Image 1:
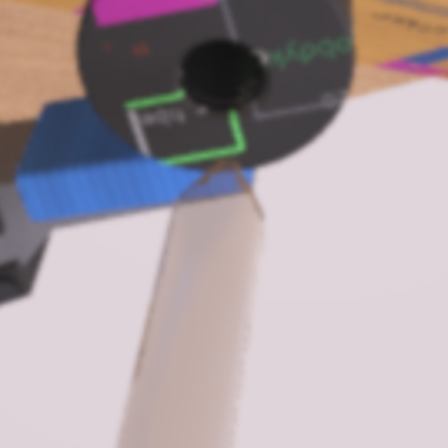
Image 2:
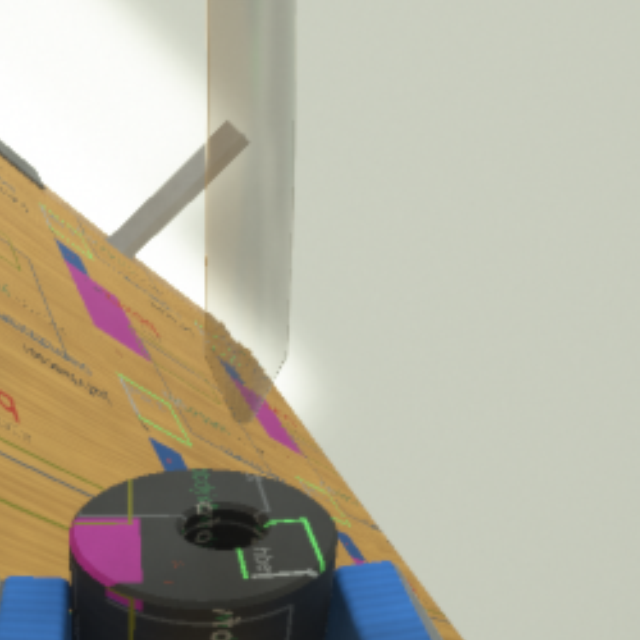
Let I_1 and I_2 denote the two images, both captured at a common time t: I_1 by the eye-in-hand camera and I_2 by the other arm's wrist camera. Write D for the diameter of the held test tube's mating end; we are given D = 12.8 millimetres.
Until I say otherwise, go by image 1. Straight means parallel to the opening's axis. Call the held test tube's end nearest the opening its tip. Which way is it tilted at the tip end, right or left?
right
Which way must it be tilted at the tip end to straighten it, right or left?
left
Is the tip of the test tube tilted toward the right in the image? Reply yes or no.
yes
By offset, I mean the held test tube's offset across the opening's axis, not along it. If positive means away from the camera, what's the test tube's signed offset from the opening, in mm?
+1.8 mm
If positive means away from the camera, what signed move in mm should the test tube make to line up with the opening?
-1.8 mm
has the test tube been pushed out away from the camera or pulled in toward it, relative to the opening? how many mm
pushed out away from the camera, 1.8 mm
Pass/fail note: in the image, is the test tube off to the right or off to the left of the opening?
Off to the right
